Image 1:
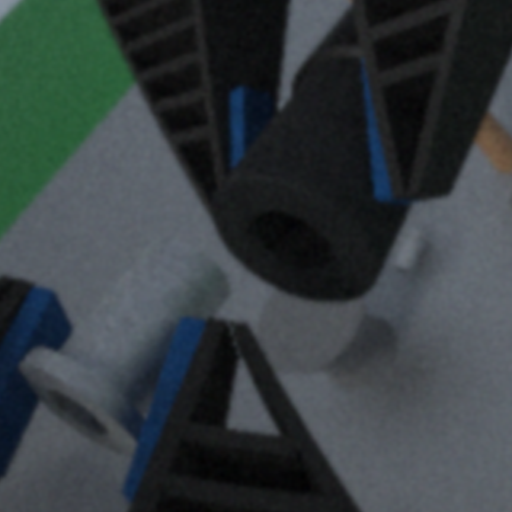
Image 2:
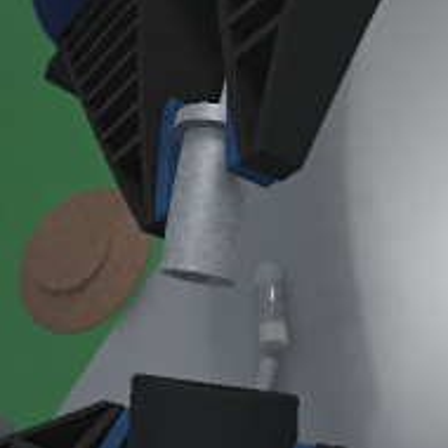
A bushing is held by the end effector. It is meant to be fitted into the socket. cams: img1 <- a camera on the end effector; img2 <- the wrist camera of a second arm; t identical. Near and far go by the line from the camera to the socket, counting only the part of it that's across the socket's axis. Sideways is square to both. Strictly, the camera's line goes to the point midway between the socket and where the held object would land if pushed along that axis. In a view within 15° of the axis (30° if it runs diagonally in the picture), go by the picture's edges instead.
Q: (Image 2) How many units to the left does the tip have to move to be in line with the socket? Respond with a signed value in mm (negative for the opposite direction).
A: -3.0
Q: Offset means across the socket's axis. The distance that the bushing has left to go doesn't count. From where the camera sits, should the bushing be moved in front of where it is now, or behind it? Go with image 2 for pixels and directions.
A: behind
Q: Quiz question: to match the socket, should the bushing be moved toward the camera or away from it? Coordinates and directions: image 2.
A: Away from it
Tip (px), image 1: (189, 270)
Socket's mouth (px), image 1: (289, 245)
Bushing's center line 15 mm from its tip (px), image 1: (99, 385)
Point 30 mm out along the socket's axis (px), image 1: (141, 469)
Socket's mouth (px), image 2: (215, 386)
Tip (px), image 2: (197, 278)
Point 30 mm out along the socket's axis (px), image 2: (241, 152)
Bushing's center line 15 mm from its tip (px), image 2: (216, 151)
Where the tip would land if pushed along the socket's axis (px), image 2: (188, 385)
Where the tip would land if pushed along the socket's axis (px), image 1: (247, 195)
